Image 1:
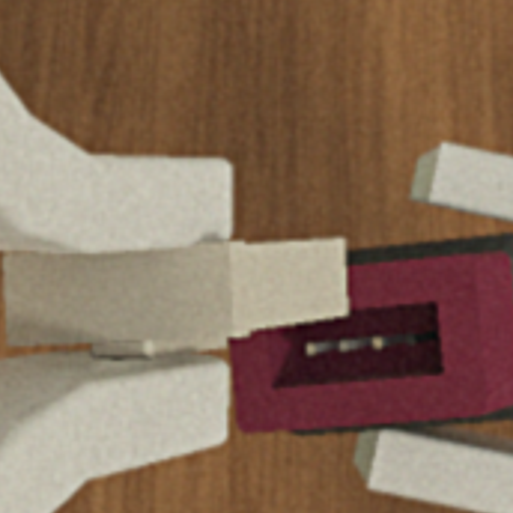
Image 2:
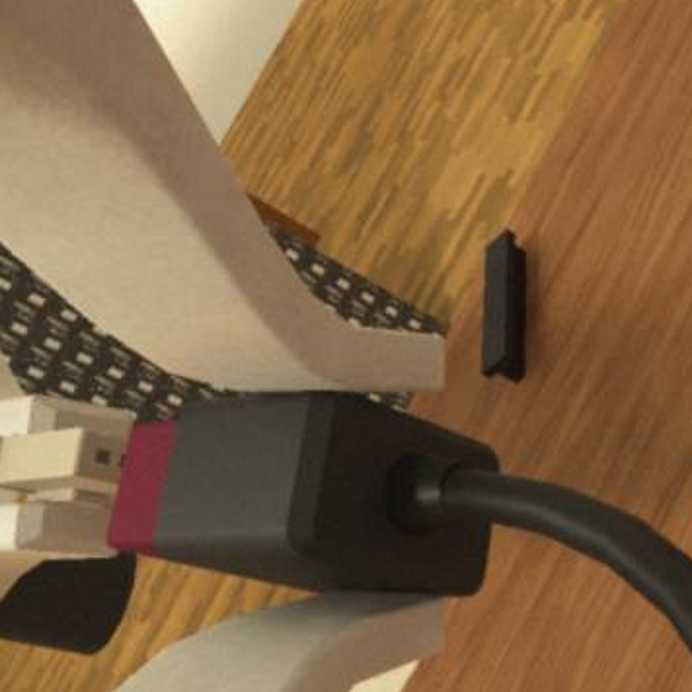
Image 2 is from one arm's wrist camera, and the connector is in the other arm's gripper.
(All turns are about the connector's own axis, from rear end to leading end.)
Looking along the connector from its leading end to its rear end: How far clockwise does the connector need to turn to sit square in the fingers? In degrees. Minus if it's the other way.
-4
